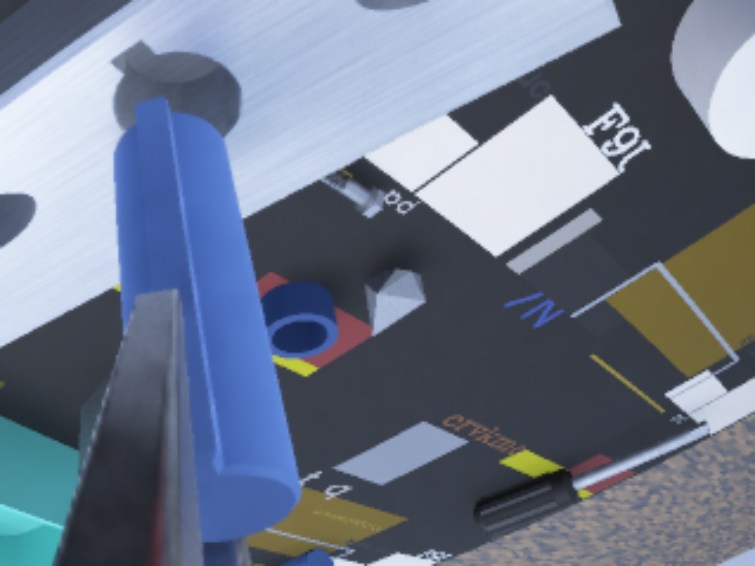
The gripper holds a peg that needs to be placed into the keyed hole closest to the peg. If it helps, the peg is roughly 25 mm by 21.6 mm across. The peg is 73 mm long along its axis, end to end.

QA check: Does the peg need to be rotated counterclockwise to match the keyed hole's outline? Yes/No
Yes
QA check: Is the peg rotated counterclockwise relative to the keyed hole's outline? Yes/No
No
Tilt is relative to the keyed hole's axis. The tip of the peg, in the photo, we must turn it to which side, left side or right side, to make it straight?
right
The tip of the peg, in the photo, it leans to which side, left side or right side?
left
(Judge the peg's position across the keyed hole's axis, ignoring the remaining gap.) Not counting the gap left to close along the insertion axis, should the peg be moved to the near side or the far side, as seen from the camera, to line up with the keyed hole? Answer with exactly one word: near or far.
near
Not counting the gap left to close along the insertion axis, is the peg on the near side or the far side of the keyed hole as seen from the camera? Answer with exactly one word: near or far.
far
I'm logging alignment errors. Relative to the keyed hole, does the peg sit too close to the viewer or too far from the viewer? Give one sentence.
It sits too far from the viewer.
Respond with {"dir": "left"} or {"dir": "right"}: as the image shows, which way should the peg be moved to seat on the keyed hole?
{"dir": "right"}
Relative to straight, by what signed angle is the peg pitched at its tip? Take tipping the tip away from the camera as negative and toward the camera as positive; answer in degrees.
-3°
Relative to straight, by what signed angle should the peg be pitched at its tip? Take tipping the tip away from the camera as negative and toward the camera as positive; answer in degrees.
+3°
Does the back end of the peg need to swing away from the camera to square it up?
Yes
